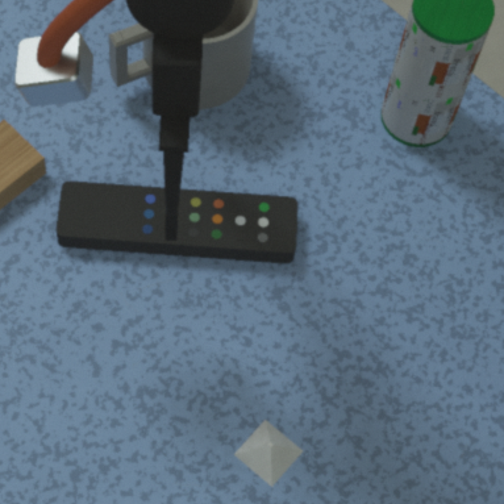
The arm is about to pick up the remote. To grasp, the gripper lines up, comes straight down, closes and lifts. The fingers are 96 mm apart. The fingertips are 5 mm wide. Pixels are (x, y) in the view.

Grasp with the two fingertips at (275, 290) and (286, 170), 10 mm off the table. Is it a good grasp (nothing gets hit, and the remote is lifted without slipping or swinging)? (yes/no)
yes
